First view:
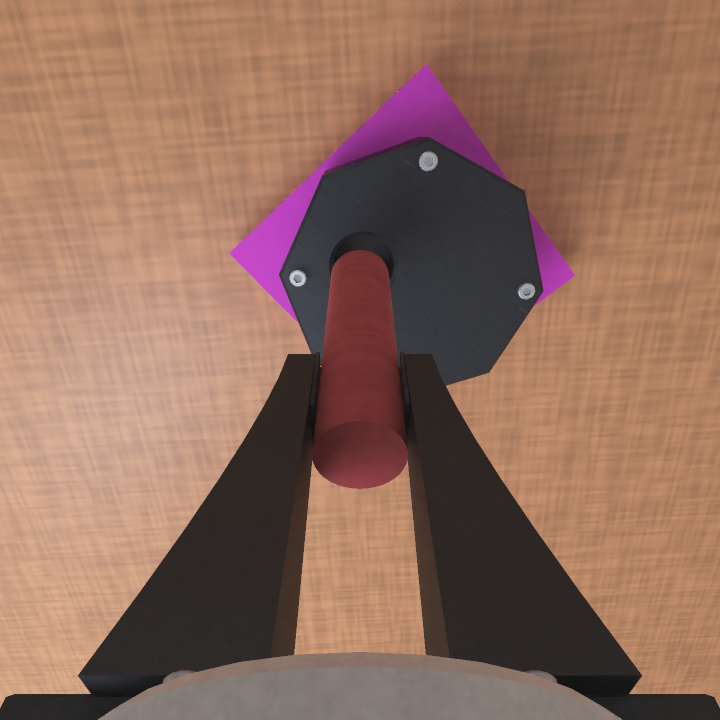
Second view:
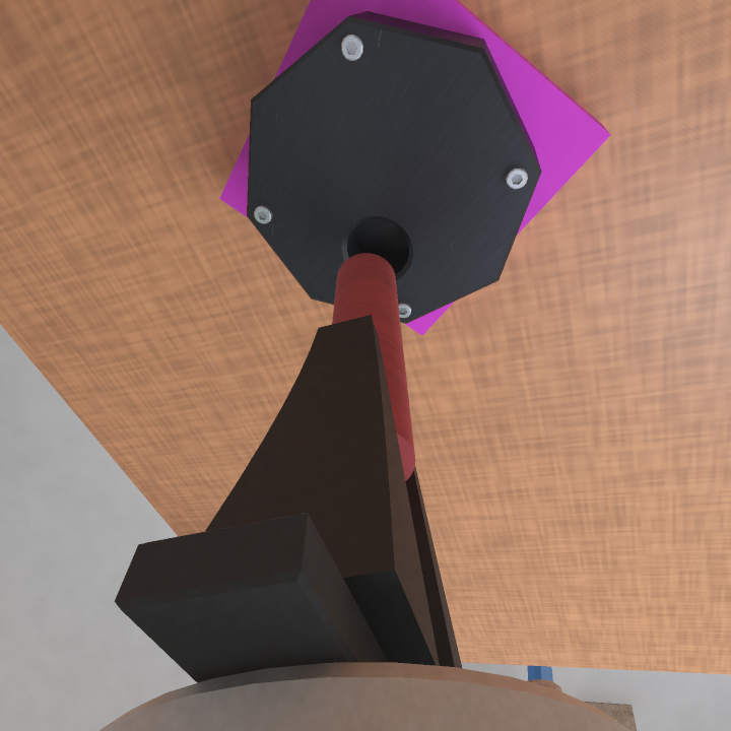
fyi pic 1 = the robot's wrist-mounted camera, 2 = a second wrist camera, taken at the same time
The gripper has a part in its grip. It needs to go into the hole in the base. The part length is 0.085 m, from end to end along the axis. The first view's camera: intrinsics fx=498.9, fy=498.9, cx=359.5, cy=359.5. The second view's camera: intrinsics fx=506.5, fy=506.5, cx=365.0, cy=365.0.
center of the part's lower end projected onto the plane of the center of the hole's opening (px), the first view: (359,264)
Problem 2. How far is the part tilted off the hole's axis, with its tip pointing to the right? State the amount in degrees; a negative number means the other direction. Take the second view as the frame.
-9
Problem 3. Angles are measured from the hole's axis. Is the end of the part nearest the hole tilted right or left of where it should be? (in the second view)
left
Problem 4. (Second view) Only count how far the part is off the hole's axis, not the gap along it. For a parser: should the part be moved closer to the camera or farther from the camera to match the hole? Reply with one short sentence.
It should be moved closer to the camera.
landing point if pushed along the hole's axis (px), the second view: (375,256)
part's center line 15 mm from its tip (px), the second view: (366,301)
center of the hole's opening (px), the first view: (363,266)
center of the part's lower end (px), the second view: (366,280)
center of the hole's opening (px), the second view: (377,251)
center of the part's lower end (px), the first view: (359,277)
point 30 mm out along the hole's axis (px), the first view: (366,288)
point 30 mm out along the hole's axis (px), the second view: (361,290)
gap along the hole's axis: 0.019 m
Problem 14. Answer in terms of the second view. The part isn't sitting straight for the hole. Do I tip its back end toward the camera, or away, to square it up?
Away
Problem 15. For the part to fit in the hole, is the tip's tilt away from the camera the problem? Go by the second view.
Yes
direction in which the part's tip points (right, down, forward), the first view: [0.00, -0.58, 0.82]
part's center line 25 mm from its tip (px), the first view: (359,313)
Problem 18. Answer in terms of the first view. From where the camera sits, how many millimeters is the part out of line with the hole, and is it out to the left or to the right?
2 mm, to the left
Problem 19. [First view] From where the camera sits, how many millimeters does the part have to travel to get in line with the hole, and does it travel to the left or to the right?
2 mm, to the right
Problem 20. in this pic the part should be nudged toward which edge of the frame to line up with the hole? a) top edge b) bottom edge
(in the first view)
b
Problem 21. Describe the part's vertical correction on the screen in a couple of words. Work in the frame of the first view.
Move it down
